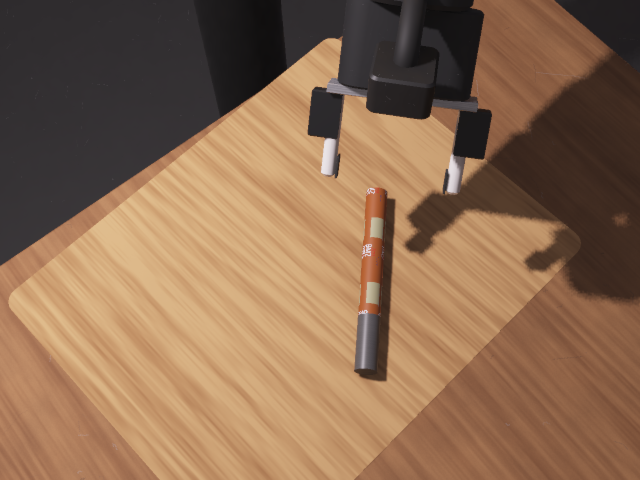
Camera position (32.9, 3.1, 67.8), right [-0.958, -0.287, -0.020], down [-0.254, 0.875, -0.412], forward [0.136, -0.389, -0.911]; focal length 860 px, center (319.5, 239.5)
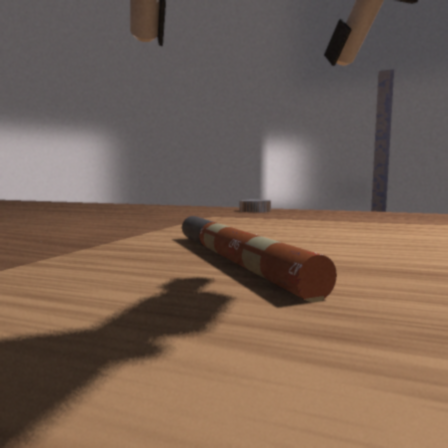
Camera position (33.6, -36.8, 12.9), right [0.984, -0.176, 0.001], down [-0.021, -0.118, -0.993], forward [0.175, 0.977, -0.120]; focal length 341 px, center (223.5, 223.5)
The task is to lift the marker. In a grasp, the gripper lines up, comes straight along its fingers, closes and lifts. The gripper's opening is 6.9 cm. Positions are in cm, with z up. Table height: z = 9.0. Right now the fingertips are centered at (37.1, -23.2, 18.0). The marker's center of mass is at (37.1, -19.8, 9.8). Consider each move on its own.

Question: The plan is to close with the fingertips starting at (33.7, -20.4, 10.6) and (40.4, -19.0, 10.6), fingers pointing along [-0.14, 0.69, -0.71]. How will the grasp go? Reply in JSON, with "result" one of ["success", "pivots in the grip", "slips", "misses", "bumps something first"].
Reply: {"result": "slips"}

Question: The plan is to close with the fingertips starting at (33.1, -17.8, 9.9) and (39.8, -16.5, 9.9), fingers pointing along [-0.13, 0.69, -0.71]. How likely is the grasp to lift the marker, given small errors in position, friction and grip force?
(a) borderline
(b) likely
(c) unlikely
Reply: b

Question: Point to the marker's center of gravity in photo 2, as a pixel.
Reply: (232, 243)

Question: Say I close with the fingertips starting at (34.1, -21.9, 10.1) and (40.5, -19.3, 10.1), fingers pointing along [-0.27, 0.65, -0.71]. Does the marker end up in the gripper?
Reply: Yes.

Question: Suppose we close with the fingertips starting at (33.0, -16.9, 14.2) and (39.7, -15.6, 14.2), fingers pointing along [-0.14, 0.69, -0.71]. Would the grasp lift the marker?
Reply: No.

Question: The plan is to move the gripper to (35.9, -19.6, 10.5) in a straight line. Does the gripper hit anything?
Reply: No.

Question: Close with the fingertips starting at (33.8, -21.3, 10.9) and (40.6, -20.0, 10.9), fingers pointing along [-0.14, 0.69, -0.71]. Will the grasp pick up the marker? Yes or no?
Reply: No

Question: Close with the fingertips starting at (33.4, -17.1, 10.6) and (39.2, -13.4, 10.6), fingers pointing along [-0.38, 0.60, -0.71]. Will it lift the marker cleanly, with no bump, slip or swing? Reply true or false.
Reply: false

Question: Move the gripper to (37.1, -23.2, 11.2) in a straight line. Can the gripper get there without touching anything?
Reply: Yes

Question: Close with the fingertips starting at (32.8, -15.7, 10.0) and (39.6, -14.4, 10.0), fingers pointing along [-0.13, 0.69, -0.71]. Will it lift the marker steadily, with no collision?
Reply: Yes.
